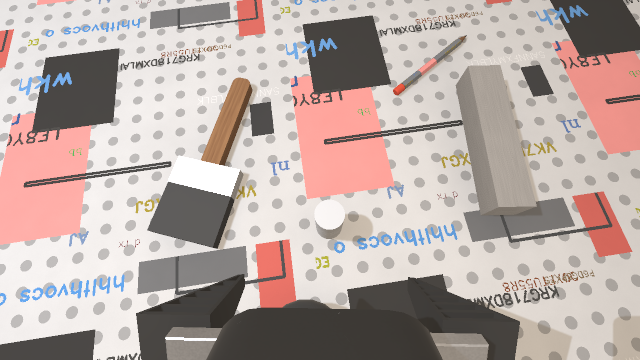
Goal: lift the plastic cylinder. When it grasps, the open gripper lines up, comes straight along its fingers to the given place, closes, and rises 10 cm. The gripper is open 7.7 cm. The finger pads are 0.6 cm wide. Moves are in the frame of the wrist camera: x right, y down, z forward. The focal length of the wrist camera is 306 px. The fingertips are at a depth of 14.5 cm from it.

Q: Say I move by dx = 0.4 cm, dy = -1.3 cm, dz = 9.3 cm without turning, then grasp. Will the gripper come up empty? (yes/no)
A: no

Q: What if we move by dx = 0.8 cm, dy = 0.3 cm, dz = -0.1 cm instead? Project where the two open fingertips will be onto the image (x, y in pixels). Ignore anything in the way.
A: [261, 286] and [425, 289]

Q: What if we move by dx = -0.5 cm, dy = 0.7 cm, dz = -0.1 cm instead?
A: [232, 296] and [396, 299]

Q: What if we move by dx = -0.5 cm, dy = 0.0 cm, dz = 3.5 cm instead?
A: [250, 261] and [382, 263]

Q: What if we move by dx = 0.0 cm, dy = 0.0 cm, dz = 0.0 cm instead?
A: [244, 281] and [407, 284]
